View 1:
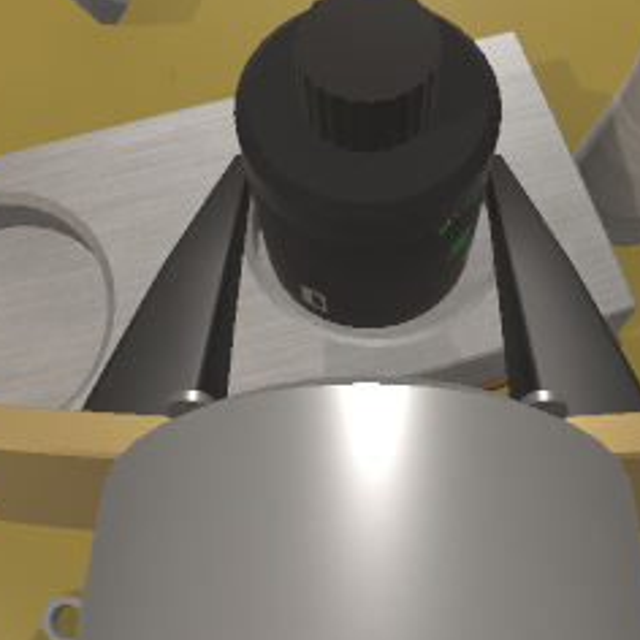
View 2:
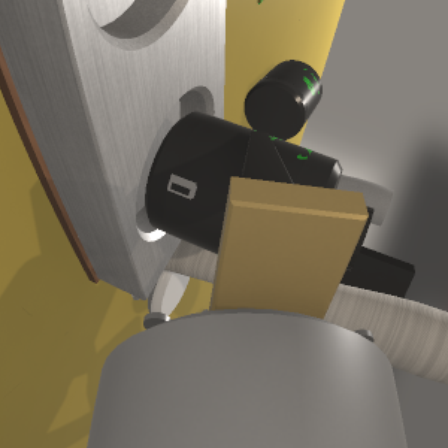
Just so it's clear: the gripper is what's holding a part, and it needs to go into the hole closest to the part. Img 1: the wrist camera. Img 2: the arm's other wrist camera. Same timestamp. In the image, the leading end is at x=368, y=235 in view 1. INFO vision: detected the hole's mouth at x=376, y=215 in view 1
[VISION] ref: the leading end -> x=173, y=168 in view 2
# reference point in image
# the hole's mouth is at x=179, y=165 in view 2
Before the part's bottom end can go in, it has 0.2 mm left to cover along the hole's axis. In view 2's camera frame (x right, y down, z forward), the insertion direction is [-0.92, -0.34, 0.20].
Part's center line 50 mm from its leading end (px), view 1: x=367, y=79
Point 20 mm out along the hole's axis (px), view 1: x=377, y=162
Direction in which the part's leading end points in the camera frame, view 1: [0.00, 0.51, 0.86]
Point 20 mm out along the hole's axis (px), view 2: x=238, y=187
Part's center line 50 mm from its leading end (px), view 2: x=333, y=229
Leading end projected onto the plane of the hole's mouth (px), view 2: x=172, y=168
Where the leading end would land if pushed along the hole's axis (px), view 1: x=368, y=235

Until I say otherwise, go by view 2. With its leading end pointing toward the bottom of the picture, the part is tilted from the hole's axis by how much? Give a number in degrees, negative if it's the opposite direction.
0

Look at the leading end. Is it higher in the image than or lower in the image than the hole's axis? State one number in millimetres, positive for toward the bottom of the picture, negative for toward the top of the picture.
+1.5

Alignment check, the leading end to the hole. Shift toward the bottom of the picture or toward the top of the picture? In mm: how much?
Up, 1.5 mm

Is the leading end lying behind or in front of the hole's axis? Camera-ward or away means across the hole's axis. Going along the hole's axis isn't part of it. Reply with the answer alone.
In front

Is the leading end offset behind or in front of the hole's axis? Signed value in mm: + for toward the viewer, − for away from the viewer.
+4.1

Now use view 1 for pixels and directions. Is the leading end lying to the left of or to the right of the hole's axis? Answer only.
Left
